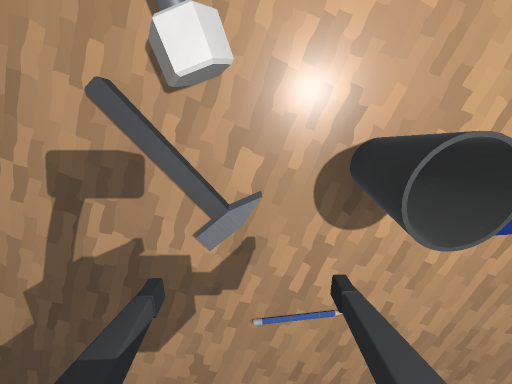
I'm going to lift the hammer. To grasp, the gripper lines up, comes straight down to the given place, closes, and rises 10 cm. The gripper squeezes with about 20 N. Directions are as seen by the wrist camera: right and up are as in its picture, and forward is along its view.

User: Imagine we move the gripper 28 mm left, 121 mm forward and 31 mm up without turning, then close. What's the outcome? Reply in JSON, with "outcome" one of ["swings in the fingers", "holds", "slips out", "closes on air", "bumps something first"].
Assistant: {"outcome": "holds"}
